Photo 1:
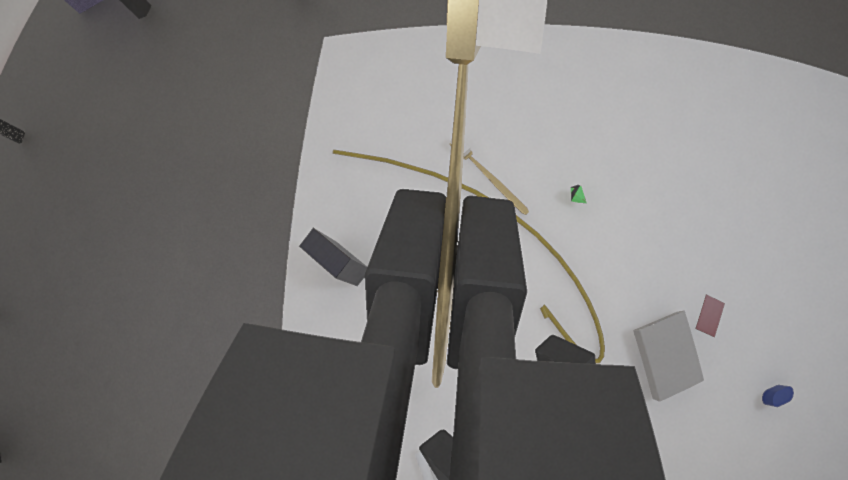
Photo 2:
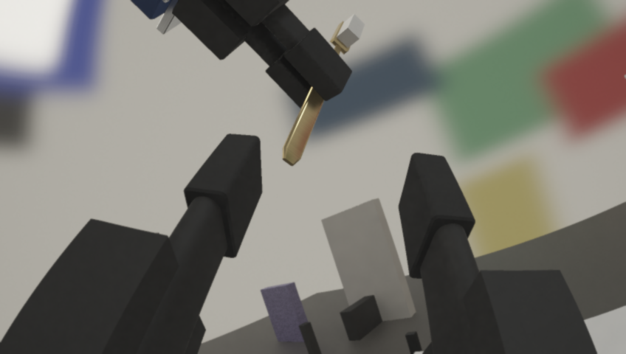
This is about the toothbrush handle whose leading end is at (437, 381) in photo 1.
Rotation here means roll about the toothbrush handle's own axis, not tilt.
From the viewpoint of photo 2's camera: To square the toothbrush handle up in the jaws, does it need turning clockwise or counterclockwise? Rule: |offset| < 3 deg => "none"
Clockwise
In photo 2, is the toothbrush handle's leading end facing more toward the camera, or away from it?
Toward
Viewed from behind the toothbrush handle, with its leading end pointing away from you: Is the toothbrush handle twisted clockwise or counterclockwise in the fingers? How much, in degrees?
5 deg clockwise
